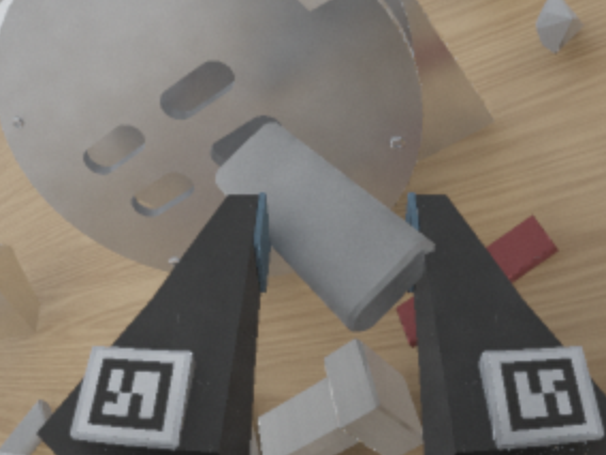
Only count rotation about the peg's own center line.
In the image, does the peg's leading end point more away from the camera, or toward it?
away
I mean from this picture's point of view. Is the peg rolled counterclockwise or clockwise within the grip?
counterclockwise
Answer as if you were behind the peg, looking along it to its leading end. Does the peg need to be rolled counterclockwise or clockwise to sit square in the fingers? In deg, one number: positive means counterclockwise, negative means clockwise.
-33
